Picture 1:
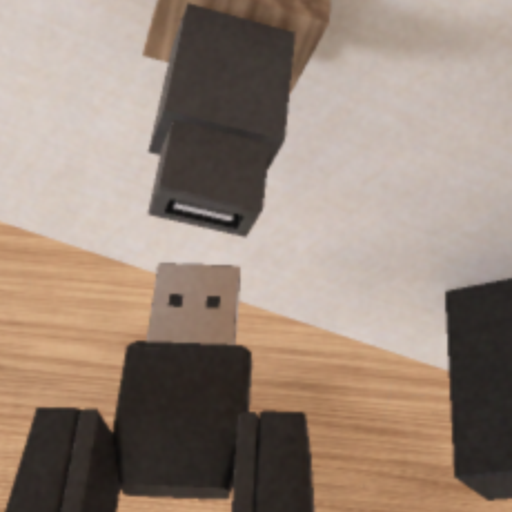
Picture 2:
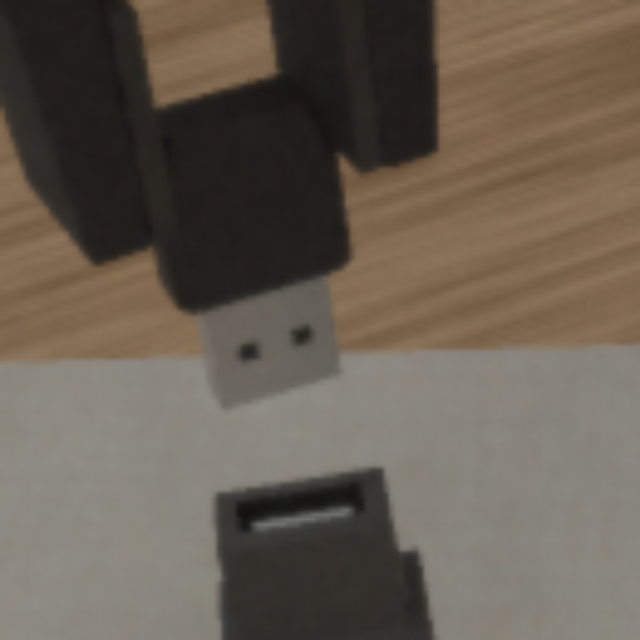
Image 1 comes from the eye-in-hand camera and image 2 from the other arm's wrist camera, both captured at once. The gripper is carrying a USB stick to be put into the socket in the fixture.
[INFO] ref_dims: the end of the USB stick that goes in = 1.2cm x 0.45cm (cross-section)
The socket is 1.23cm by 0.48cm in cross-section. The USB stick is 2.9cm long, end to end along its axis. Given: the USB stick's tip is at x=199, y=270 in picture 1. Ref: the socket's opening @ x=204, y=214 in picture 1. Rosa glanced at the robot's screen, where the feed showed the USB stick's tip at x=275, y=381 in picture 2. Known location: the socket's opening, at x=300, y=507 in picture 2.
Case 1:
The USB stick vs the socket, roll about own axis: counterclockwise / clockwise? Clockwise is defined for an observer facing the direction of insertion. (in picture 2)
counterclockwise
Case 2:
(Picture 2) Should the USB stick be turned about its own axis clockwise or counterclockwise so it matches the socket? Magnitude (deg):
17 degrees clockwise
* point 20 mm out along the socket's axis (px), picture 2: x=261, y=336
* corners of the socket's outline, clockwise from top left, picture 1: x=169, y=198, x=245, y=215, x=236, y=229, x=163, y=212
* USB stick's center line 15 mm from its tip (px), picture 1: x=187, y=374
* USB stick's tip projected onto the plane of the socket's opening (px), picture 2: x=297, y=478
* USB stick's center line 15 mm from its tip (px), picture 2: x=252, y=246
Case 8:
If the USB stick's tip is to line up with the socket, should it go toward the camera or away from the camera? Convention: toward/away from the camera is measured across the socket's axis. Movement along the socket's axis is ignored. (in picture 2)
toward
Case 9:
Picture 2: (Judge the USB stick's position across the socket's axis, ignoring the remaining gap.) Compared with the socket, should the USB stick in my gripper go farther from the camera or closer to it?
It should go closer to the camera.
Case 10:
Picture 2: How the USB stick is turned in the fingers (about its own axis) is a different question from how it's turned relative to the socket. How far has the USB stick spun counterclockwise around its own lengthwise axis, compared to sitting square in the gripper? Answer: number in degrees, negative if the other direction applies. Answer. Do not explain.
-4
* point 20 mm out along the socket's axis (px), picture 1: x=184, y=337
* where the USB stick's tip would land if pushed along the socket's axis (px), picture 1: x=211, y=200
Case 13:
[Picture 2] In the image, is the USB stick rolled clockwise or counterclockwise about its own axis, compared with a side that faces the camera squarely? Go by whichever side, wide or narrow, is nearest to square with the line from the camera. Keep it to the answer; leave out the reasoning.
counterclockwise
